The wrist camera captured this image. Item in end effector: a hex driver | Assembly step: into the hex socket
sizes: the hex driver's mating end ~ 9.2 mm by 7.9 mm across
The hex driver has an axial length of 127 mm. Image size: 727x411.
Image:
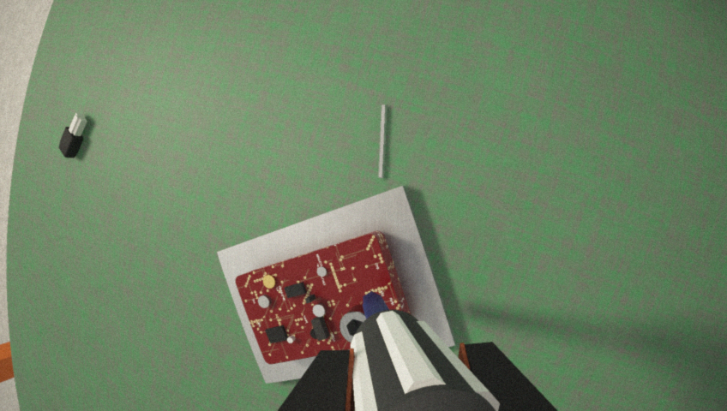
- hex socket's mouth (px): x=356, y=328
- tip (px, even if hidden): x=372, y=300
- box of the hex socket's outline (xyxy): [346, 319, 365, 337]
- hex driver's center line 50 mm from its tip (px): x=383, y=328
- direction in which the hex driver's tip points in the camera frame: [-0.05, 0.06, 1.00]
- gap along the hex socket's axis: 3 mm
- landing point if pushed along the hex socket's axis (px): x=373, y=299
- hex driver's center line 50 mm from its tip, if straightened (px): x=334, y=343
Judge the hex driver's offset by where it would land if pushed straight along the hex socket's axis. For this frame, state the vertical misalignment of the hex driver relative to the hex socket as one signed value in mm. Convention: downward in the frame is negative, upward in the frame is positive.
+15 mm
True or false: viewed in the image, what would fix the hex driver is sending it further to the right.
False
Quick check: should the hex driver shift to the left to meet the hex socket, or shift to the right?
It should shift to the left.
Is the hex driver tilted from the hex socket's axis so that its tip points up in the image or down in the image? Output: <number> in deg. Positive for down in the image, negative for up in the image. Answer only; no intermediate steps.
6.4
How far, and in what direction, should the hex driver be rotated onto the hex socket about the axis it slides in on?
16.2 degrees counterclockwise
